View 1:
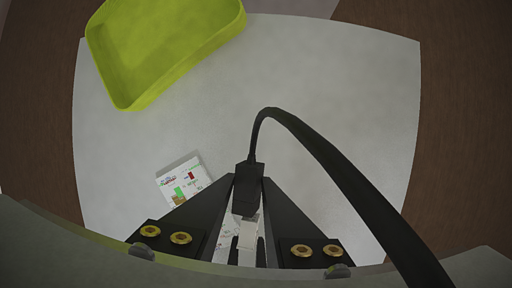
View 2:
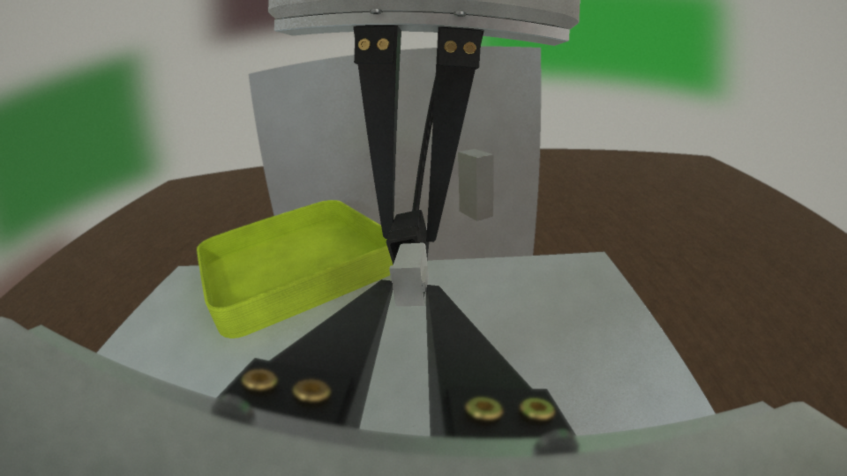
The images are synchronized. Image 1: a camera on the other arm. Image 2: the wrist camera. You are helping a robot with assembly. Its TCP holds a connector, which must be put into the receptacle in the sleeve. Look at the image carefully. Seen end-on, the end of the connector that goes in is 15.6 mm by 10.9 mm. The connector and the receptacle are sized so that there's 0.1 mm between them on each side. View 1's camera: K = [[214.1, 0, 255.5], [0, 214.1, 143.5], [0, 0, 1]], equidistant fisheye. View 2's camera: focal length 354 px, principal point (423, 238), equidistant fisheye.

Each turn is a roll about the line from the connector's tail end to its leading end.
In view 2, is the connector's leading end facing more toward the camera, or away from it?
Away
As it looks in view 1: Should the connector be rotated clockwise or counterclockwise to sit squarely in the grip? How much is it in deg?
Counterclockwise, 12°
